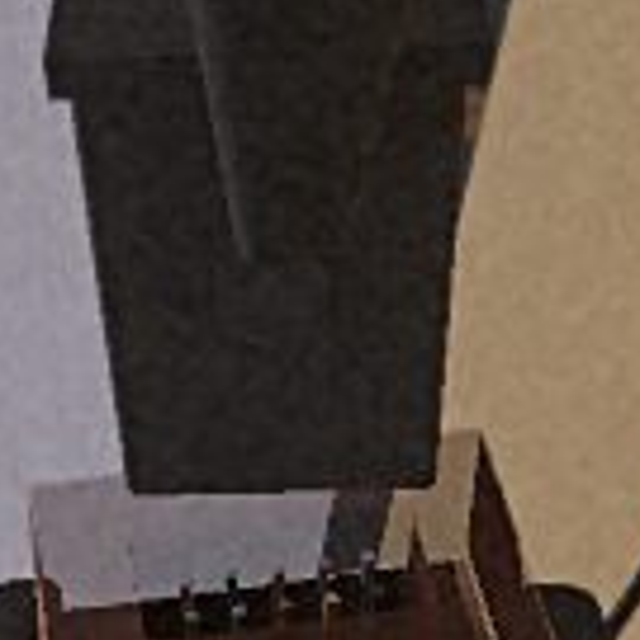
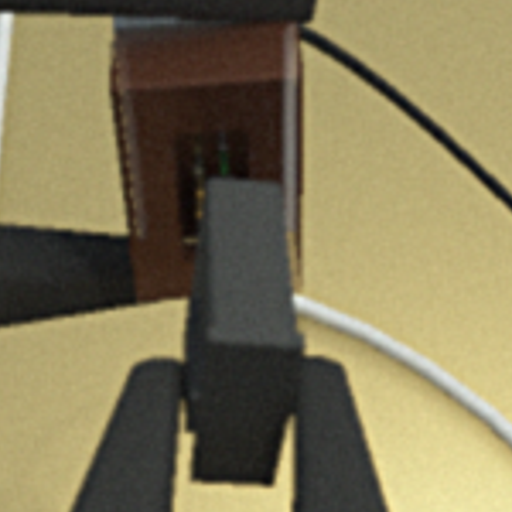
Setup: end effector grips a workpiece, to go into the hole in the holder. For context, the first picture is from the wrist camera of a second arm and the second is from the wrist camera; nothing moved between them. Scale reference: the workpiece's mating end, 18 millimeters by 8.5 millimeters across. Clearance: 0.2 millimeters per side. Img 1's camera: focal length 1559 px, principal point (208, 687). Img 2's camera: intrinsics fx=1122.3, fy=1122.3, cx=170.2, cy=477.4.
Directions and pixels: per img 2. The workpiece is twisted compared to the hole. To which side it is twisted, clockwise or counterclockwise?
Clockwise
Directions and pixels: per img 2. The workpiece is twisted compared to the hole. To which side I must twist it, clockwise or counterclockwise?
Counterclockwise
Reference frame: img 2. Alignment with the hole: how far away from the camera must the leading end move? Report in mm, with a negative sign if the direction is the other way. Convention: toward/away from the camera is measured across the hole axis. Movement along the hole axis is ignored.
-0.4
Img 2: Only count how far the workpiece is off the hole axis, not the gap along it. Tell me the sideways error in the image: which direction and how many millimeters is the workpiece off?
Right, 2.1 mm
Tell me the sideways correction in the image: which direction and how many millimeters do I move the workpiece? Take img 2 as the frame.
Left, 2.1 mm
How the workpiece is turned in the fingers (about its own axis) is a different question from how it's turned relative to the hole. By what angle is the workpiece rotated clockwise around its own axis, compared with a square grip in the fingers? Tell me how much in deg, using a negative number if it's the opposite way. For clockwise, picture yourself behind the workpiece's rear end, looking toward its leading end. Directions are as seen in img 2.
9.2
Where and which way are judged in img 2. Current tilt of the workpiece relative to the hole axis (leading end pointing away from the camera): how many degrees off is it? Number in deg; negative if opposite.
0.9
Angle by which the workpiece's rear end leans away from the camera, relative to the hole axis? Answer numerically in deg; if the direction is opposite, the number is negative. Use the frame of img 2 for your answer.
-0.9
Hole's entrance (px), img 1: (281, 570)
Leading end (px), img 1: (280, 444)
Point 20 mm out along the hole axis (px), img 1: (278, 322)
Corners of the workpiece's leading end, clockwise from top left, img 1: (133, 400), (428, 391), (437, 492), (125, 500)
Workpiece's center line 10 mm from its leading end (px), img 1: (276, 312)
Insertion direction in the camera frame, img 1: [0.04, 0.60, 0.80]
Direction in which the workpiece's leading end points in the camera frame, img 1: [0.06, 0.60, 0.80]
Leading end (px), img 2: (233, 247)
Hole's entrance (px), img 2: (213, 199)
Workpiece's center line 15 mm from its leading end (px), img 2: (238, 332)
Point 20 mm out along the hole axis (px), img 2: (217, 308)
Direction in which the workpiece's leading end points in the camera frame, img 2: [0.00, -0.74, 0.67]
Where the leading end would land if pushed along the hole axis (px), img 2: (231, 201)
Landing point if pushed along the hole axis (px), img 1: (281, 545)
